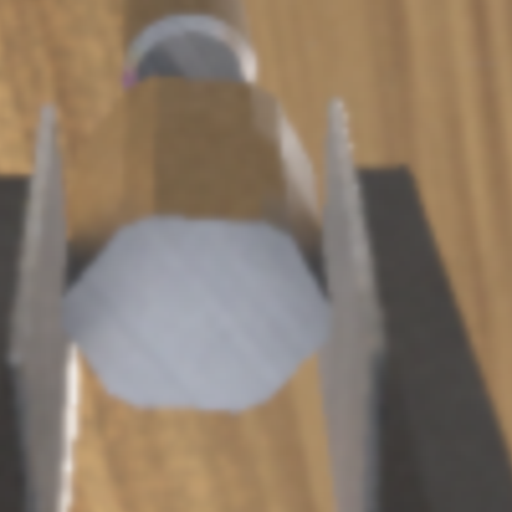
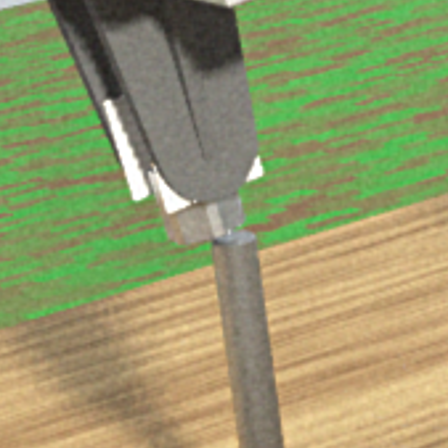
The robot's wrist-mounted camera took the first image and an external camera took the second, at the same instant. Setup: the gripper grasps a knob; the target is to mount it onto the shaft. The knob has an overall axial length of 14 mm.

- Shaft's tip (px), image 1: [189, 82]
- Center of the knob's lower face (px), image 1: [193, 167]
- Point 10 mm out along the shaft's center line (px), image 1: [195, 153]
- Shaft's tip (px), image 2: [232, 235]
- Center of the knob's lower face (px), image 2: [207, 230]
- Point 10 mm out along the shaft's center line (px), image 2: [225, 184]
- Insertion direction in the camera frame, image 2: [0.11, 0.95, 0.30]
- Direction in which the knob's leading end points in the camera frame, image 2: [0.25, 0.91, 0.34]
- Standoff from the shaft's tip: 2.3 mm
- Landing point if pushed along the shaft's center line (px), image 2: [209, 241]
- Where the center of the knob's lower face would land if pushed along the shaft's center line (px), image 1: [192, 151]
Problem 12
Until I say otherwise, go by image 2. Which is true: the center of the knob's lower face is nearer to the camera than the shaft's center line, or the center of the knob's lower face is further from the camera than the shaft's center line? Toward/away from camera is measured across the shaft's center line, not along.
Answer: Nearer
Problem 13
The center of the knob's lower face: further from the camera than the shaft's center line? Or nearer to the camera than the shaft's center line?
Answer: Nearer
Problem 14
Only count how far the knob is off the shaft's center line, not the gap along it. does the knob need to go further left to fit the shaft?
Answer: no
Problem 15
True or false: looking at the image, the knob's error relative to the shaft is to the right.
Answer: False
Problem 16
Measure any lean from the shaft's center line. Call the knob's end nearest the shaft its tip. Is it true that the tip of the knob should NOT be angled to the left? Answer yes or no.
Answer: no
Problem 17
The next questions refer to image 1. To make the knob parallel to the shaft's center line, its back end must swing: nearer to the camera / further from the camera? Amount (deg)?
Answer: 9° nearer
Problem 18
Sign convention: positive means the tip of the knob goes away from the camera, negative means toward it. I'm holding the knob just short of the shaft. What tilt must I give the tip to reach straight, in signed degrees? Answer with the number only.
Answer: 9
